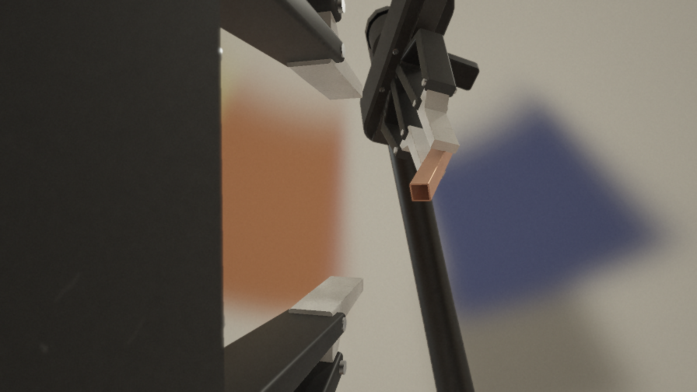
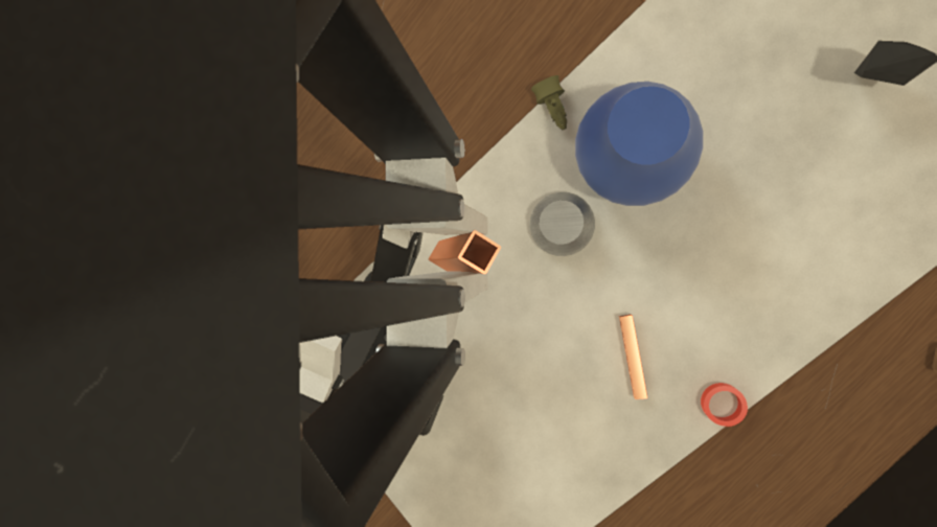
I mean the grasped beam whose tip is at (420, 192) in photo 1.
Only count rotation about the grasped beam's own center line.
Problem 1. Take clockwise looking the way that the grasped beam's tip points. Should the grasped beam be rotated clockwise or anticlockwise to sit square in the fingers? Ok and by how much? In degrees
31.2° anticlockwise
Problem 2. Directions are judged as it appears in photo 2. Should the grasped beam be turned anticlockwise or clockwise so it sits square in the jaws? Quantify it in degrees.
31.2° anticlockwise
